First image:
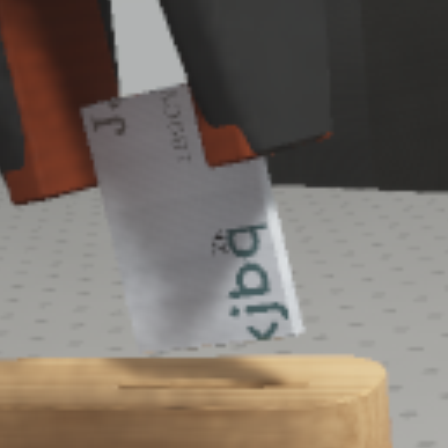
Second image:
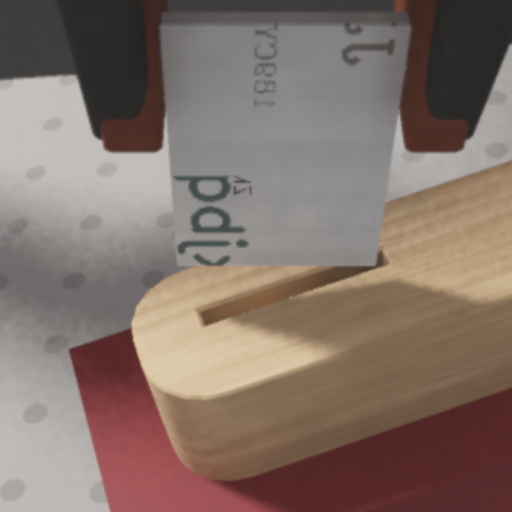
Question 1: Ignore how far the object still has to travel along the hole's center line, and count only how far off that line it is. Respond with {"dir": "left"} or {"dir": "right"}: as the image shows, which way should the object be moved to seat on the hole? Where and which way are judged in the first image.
{"dir": "left"}
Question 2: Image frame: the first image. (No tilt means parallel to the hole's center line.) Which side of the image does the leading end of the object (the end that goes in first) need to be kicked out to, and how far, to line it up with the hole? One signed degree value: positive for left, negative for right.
7.6°
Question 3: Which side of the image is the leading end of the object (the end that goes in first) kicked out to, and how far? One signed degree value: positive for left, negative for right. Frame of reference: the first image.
-7.6°
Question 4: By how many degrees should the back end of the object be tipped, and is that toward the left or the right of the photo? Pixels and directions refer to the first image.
7.6°, toward the right.
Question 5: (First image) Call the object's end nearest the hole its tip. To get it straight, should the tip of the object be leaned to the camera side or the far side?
Lean it 5.8° to the far side.
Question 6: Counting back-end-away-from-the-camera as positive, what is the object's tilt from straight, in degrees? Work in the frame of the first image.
5.8 degrees
